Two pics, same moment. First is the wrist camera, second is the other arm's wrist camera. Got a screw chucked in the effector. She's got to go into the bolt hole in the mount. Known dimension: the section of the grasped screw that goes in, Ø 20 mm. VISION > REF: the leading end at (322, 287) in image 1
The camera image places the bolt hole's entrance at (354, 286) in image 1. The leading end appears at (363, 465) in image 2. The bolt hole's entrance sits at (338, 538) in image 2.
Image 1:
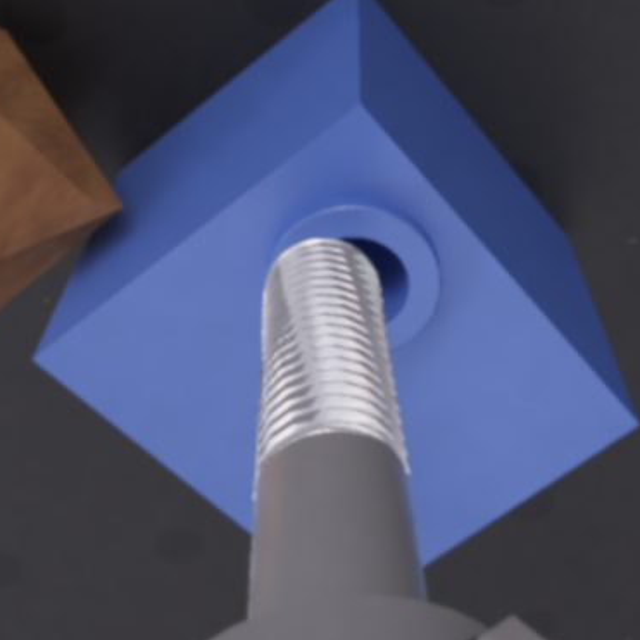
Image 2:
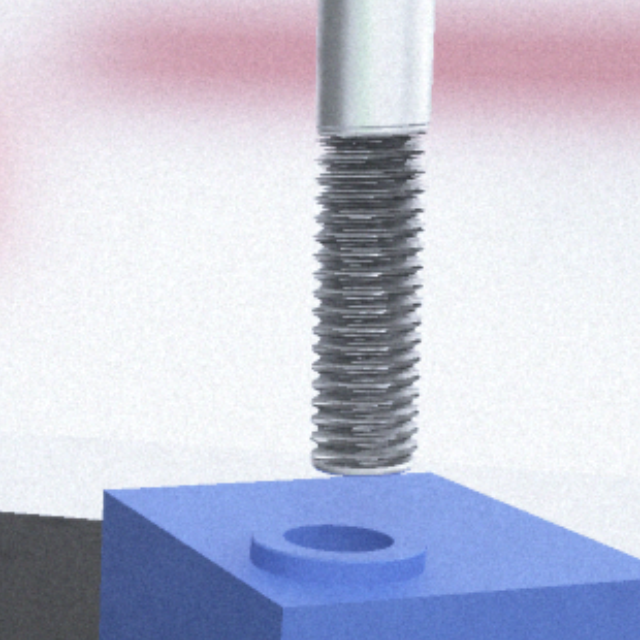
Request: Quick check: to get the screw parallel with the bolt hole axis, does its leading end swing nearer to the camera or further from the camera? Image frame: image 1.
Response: Nearer
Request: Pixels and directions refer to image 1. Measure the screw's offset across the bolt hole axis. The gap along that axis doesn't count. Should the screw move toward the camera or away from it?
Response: away
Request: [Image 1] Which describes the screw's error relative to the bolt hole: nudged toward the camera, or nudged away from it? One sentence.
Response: It's nudged toward the camera.
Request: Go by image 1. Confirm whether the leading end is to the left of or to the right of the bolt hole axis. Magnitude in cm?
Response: Left, 0.6 cm
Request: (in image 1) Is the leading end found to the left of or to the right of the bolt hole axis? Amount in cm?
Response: Left, 0.6 cm
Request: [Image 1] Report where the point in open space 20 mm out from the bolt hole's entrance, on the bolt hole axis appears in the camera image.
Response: (354, 341)
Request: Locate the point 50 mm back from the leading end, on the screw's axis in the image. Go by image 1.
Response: (331, 452)
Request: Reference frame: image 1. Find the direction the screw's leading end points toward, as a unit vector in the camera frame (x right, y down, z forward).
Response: [-0.18, -0.47, 0.87]
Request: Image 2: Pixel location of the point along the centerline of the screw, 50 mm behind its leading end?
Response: (370, 179)
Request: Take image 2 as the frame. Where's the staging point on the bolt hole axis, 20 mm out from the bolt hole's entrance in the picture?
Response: (346, 434)
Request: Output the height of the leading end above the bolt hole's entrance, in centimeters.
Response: 1.6 cm
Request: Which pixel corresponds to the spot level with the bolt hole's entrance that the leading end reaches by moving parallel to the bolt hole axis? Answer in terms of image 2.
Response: (356, 551)
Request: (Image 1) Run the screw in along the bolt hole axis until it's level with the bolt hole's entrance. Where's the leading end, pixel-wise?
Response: (324, 245)
